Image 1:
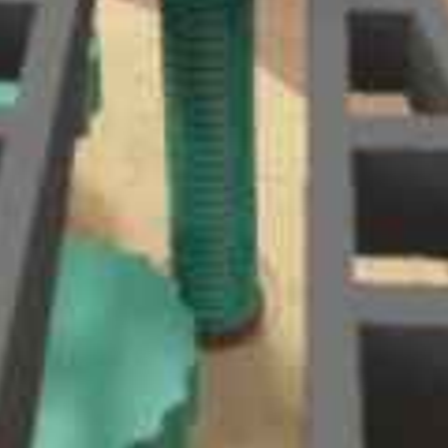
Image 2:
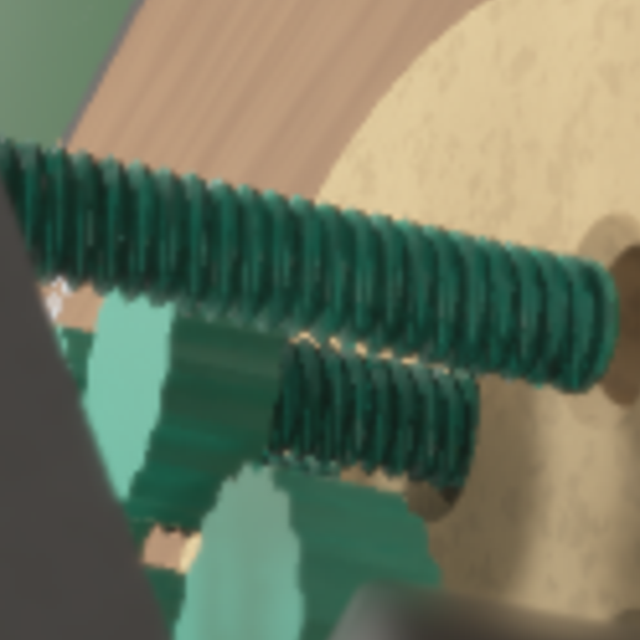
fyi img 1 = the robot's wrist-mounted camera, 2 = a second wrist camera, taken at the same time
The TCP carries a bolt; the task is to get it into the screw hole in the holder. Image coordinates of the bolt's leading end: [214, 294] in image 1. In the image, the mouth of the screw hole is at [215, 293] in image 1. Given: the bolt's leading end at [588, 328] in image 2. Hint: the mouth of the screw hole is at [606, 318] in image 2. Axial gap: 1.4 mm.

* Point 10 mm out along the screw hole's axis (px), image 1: [213, 222]
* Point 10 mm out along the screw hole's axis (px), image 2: [440, 283]
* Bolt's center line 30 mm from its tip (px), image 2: [78, 220]
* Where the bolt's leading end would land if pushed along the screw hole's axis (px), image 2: [611, 332]

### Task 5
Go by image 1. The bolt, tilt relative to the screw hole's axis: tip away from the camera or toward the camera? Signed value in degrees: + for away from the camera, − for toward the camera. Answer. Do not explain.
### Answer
0.0
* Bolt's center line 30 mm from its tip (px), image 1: [208, 60]

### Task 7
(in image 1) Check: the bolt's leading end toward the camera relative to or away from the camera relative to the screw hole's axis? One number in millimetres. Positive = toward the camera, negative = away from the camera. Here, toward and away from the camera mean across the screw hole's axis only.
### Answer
1.1
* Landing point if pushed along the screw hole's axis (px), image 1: [214, 303]
